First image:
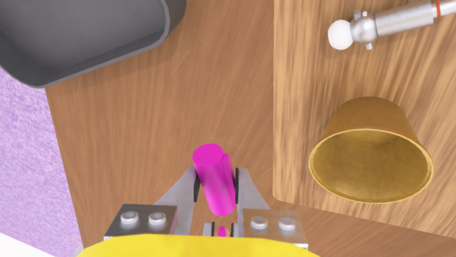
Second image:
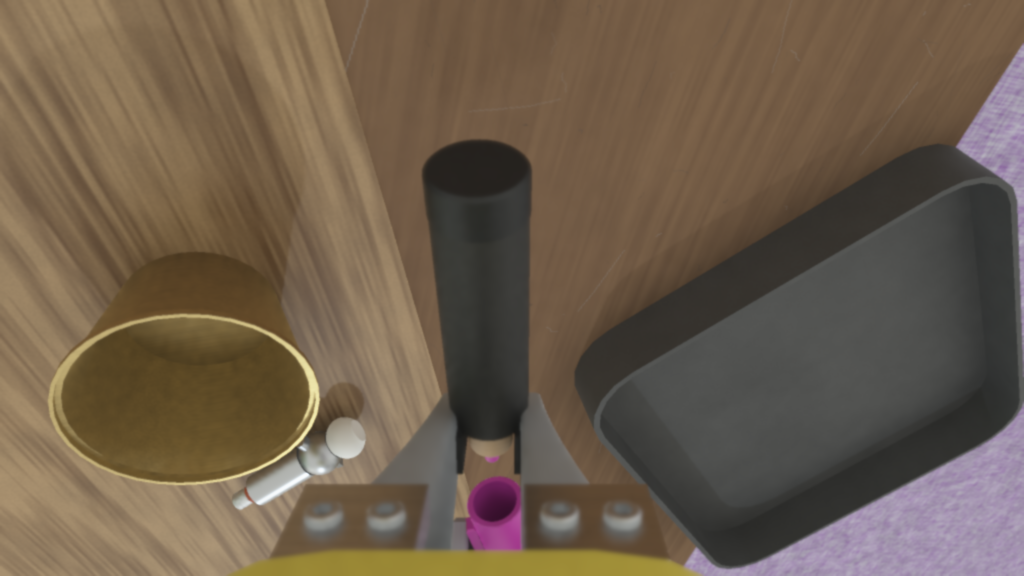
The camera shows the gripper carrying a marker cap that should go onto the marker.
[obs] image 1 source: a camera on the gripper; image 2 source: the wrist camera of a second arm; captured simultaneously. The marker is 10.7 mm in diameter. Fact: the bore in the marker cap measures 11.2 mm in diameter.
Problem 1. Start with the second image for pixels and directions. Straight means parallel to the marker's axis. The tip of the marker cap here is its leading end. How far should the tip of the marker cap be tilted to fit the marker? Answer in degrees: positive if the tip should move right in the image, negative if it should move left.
+10°

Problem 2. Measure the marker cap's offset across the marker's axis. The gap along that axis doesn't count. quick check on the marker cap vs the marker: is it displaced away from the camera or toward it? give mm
away from the camera, 1.5 mm

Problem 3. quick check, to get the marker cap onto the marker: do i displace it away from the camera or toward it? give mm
toward the camera, 1.5 mm

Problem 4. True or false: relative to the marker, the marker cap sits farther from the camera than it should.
True
